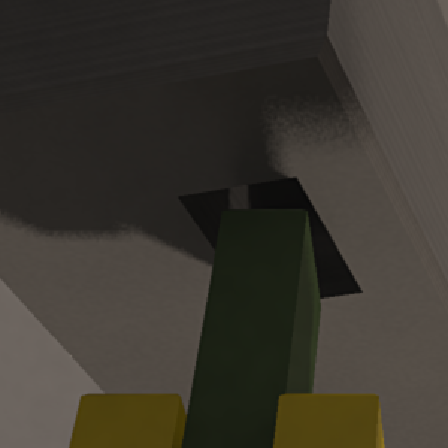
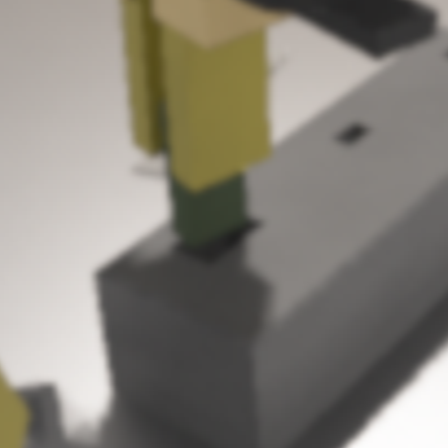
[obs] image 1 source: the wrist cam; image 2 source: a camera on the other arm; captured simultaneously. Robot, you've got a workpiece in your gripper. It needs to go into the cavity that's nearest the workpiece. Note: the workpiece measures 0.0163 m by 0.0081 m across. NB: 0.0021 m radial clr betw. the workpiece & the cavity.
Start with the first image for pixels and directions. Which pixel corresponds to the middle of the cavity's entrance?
[274, 246]
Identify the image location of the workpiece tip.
[274, 253]
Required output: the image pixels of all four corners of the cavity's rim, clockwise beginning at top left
[177, 196], [296, 176], [363, 292], [254, 308]
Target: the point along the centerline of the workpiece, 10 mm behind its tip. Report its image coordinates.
[262, 342]
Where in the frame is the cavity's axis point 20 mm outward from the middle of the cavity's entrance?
[250, 430]
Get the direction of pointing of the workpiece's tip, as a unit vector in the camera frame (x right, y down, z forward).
[0.00, -0.70, 0.72]
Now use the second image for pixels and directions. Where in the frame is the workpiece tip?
[210, 229]
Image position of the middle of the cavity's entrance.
[218, 234]
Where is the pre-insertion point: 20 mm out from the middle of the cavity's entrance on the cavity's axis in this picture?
[213, 161]
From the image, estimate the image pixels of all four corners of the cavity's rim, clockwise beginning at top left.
[169, 246], [225, 205], [266, 222], [210, 265]
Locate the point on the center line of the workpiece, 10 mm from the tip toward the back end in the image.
[207, 193]
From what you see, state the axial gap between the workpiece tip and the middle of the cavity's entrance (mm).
2 mm
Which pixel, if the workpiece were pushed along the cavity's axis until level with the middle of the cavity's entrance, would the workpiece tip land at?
[211, 236]
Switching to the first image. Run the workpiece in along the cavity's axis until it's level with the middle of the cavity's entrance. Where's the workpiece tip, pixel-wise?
[276, 236]
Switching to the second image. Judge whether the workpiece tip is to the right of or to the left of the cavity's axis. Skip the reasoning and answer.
Left
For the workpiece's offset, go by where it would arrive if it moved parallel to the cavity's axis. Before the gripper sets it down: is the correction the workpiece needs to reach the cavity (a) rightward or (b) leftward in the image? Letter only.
a
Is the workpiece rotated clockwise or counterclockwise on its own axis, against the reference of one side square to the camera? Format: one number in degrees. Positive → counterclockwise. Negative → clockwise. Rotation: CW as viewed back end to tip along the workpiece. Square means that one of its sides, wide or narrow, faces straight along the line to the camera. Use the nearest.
33.3
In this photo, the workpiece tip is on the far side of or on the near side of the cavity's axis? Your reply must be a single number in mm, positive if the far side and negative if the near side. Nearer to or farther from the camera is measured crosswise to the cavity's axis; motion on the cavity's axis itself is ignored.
-1
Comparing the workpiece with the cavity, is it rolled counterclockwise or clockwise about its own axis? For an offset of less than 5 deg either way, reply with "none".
Clockwise
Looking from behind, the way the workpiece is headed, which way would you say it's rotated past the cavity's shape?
Clockwise.
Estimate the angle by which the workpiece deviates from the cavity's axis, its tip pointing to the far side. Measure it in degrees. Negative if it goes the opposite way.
0.4
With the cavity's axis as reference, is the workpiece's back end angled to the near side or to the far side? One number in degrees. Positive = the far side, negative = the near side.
-0.4
